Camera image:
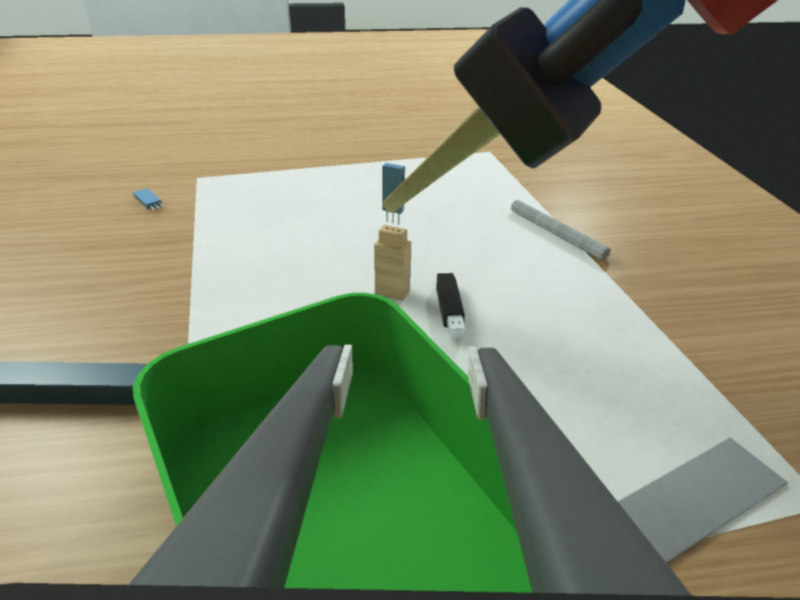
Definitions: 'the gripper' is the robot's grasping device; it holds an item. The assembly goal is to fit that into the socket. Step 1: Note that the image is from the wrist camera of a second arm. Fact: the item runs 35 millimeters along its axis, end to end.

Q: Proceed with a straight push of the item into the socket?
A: Yes. It's lined up and straight, so slide it straight in.
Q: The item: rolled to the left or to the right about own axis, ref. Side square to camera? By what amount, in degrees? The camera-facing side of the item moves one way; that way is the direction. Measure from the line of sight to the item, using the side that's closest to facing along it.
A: Unclear from this view: somewhere between 40° left and 7° left. I'd look again from closer, or from another side.
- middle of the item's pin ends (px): [392, 223]
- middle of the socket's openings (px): [393, 229]
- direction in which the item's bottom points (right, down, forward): [-0.02, 0.81, 0.59]
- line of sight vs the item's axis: 61°
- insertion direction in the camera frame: [-0.01, 0.81, 0.59]
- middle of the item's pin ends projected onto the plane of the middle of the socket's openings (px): [392, 229]
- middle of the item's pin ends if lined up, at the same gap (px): [393, 223]
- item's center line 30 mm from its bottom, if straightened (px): [393, 173]
